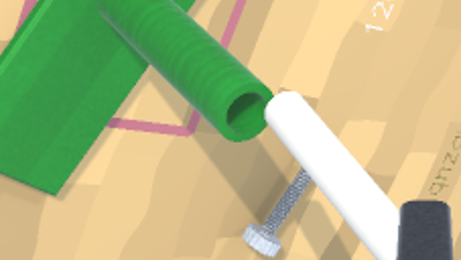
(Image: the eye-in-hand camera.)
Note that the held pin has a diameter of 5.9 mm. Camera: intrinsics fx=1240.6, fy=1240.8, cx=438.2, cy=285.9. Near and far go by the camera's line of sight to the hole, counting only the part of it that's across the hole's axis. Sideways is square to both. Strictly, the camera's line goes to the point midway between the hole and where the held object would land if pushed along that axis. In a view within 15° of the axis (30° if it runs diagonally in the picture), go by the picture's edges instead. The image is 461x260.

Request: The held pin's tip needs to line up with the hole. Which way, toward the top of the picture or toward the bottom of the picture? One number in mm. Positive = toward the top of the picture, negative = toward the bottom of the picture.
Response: -3.8
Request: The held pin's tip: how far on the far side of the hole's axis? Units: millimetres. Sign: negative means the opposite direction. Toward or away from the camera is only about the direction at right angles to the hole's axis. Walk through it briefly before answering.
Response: Leading end at (283, 109), hole at (246, 112)
Gap along the axis ≈ 1.6 mm
Pushed straight in, it lands at (277, 103)
Its miss has a component of 16.4 px further from the camera
Scale that way ≈ 5.48 px/mm
Offset = 16.4 / 5.48 = 3.0 mm
Answer: +3.0
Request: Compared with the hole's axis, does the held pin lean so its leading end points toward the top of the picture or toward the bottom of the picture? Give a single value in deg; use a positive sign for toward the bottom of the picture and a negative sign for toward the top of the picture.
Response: -5
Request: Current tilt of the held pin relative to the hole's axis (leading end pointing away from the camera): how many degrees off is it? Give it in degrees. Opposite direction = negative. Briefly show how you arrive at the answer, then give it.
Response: Leading end at (283, 109)
30 mm back along its center line: (391, 239)
If it were straight, that would be at (414, 229)
The difference has a component of 9.1 px nearer to the camera
At about 5.08 px/mm, that's 9.1 / 5.08 = 1.8 mm
Its back end leans asin(1.8 / 30) = 3° that way, so its leading end points further from the camera
Answer: +3
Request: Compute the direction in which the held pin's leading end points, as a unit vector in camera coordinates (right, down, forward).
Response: [-0.51, -0.61, 0.61]
